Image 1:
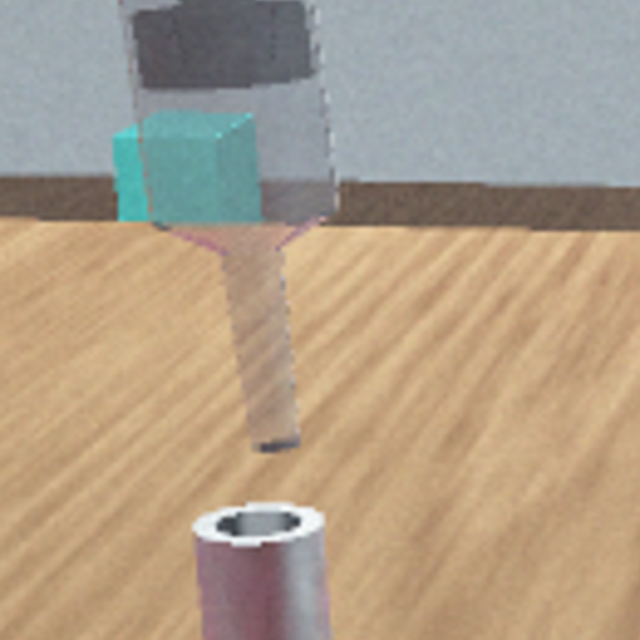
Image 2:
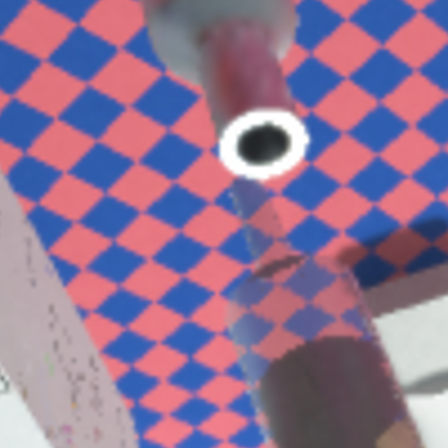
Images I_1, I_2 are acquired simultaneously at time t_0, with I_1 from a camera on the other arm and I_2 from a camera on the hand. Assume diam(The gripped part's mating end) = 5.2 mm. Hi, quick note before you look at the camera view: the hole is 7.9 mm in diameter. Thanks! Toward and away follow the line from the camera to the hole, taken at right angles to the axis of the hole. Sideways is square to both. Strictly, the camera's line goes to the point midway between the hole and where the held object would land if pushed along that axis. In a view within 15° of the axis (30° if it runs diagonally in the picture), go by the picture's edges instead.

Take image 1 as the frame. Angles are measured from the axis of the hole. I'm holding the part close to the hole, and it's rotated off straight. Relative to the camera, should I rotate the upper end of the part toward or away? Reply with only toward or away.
toward
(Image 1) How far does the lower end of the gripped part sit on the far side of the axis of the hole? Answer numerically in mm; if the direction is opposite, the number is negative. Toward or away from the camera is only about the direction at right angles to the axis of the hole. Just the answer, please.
-3.5
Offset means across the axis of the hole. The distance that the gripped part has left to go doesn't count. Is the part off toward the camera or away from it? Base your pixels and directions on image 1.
toward
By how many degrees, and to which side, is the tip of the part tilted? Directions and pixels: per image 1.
3° to the right
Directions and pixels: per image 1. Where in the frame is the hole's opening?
(258, 523)
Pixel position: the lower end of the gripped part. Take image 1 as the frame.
(276, 446)
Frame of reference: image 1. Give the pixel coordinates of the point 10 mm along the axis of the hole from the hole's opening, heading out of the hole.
(250, 416)
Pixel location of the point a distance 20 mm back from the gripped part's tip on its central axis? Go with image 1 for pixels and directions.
(246, 221)
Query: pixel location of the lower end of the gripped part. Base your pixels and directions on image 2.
(245, 186)
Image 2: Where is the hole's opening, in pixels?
(263, 144)
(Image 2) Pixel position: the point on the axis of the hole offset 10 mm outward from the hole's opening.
(279, 196)
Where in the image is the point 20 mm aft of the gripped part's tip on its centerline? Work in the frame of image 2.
(290, 300)
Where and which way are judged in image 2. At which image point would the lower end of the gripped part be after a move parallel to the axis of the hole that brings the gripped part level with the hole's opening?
(233, 144)
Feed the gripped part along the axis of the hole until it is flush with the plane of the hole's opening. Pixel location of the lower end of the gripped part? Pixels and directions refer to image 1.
(283, 533)
